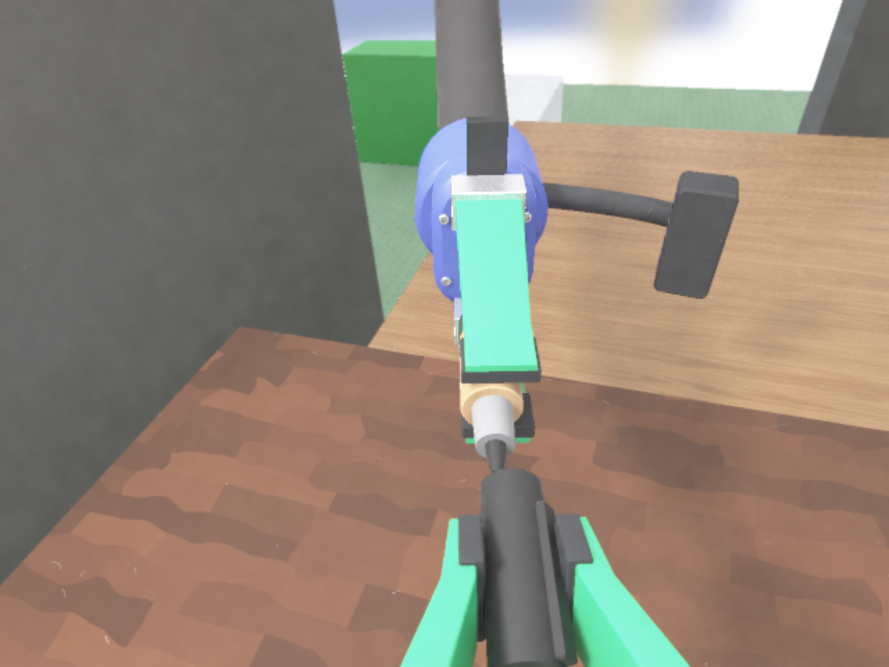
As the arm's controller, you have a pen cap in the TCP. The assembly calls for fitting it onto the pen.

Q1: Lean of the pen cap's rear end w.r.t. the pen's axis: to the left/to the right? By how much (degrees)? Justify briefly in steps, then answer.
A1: Leading end at (510, 486)
30 mm back along its center line: (519, 588)
If it were straight, that would be at (520, 588)
The difference has a component of 0.9 px to the left
At about 4.02 px/mm, that's 0.9 / 4.02 = 0.2 mm
Its rear end leans asin(0.2 / 30) = 0° that way
Final answer: 0 degrees
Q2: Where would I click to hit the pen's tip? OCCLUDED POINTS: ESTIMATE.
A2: (497, 474)
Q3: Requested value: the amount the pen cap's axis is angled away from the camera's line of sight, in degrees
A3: 55 degrees
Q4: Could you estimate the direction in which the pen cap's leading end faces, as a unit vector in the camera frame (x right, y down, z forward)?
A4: [0.01, -0.63, 0.78]
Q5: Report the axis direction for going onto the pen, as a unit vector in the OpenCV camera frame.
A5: [0.00, -0.64, 0.77]
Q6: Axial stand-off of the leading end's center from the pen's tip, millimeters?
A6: 5.0 mm
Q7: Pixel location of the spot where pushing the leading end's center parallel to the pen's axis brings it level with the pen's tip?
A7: (509, 472)
